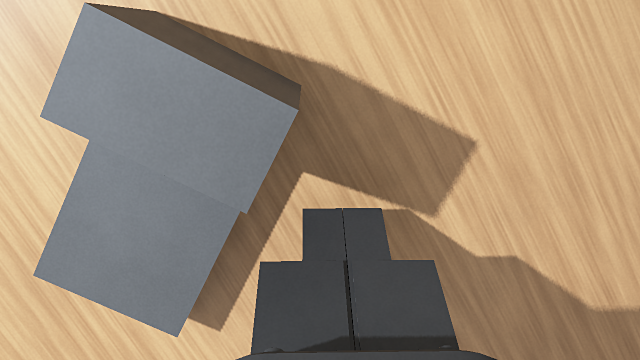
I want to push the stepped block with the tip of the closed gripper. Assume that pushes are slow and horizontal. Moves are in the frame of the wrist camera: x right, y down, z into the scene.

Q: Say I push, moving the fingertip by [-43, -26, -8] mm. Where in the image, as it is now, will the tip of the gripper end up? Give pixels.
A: [198, 140]

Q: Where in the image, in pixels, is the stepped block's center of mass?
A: [176, 145]

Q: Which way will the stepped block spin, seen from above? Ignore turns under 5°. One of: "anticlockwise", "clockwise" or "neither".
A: neither
